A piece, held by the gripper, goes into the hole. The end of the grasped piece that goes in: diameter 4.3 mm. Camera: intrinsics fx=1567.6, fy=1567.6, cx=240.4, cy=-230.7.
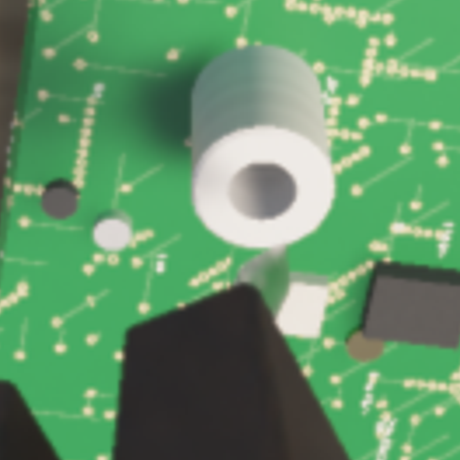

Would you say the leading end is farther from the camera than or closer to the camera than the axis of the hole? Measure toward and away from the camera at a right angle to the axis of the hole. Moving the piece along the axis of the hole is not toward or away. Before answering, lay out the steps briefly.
Leading end at x=283, y=246, hole at x=262, y=191
Gap along the axis ≈ 10.2 mm
Pushed straight in, it lands at x=277, y=173
Its miss has a component of 16.6 px closer to the camera
Scale that way ≈ 9.48 px/mm
Offset = 16.6 / 9.48 = 1.8 mm
So: Closer

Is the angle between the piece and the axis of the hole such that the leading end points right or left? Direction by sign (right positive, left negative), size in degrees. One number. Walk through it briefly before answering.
Leading end at x=283, y=246
10 mm back along its center line: x=252, y=305
If it were straight, that would be at x=289, y=328
The difference has a component of 35.6 px left
At about 13.04 px/mm, that's 35.6 / 13.04 = 2.7 mm
Its tail end leans asin(2.7 / 10) = 16° that way, so its leading end points right
So: 16

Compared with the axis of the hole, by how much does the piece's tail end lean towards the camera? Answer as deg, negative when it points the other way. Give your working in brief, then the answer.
Leading end at x=283, y=246
10 mm back along its center line: x=252, y=305
If it were straight, that would be at x=289, y=328
The difference has a component of 20.8 px closer to the camera
At about 10.61 px/mm, that's 20.8 / 10.61 = 2.0 mm
Its tail end leans asin(2.0 / 10) = 12° that way, so its leading end points farther from the camera
So: 12
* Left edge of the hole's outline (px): x=227, y=193
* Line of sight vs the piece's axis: 30 degrees
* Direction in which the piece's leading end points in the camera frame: [0.26, -0.17, 0.95]
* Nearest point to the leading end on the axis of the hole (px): x=267, y=264
